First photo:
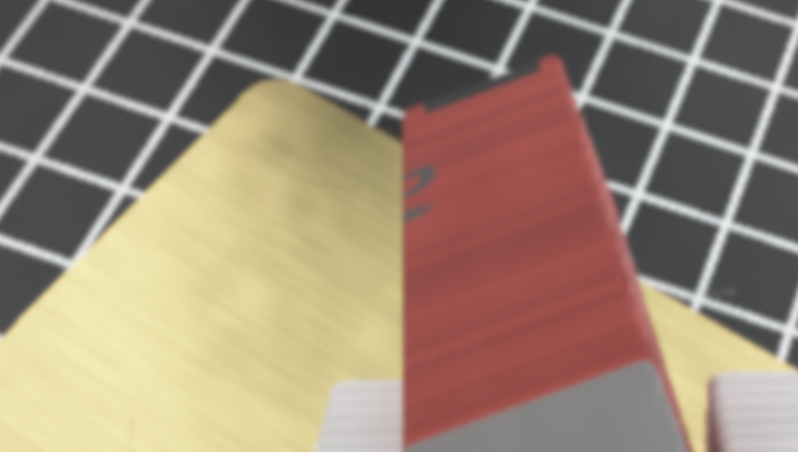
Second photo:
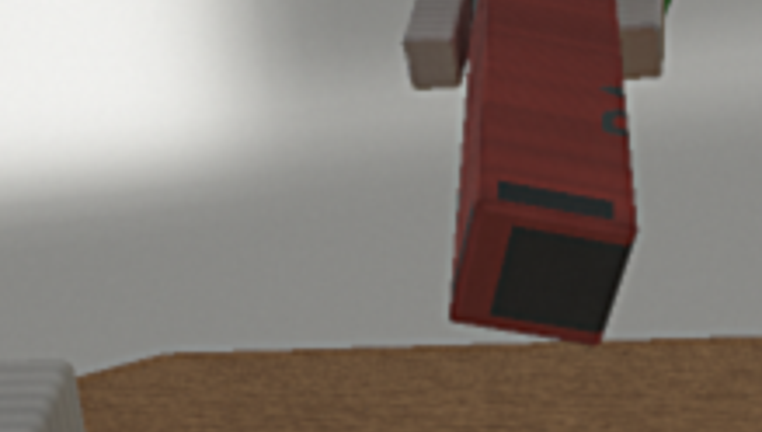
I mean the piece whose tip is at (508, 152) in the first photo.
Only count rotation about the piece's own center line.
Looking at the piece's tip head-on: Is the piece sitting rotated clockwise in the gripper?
yes

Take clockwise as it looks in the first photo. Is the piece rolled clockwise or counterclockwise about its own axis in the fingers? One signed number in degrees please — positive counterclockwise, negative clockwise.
19

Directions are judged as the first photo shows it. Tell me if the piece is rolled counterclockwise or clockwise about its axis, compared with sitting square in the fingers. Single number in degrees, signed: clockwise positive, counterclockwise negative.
-19

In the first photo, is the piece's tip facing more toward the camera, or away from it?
away
